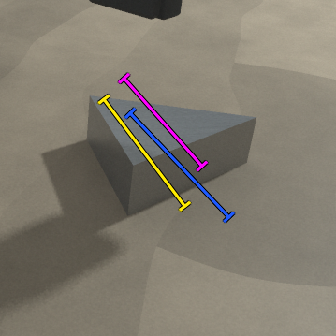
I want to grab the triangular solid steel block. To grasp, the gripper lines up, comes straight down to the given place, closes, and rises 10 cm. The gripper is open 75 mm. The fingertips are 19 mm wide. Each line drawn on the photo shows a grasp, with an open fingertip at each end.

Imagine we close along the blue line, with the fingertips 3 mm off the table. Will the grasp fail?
No
